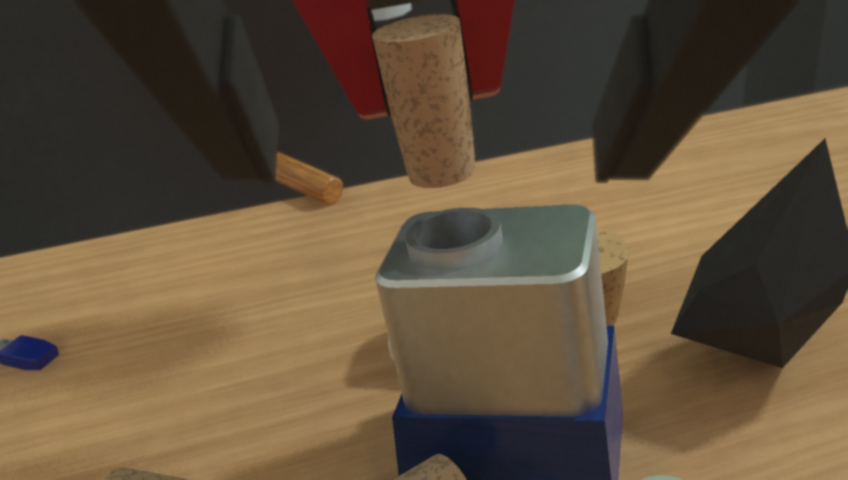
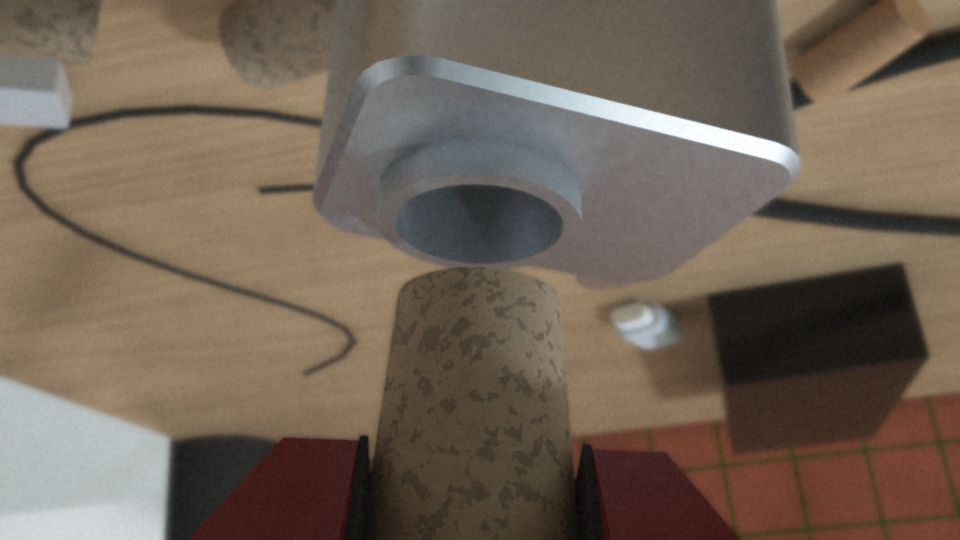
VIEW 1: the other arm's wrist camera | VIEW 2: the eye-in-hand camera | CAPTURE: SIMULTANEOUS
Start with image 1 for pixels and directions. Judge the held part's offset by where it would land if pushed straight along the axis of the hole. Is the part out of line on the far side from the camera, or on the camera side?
On the far side from the camera, 7.4 mm.
